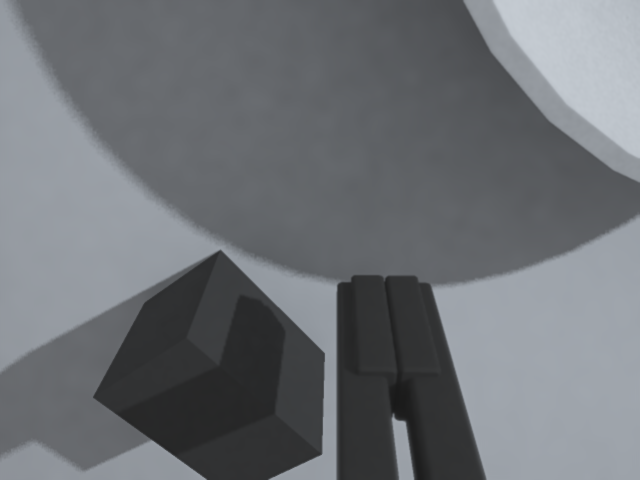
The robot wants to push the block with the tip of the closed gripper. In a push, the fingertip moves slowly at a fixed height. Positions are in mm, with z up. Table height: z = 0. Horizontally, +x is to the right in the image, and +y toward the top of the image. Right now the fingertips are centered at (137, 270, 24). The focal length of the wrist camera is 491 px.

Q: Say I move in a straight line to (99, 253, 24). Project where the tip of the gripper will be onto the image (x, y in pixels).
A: (211, 353)

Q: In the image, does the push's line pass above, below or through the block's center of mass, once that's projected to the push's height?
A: Above it

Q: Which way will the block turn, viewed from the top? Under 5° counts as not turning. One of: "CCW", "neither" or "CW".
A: CCW

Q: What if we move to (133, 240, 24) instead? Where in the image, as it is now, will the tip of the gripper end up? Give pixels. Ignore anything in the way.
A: (359, 397)

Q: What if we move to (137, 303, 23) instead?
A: (395, 143)

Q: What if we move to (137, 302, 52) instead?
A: (418, 226)

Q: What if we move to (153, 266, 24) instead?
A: (458, 314)

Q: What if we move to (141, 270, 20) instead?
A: (398, 286)
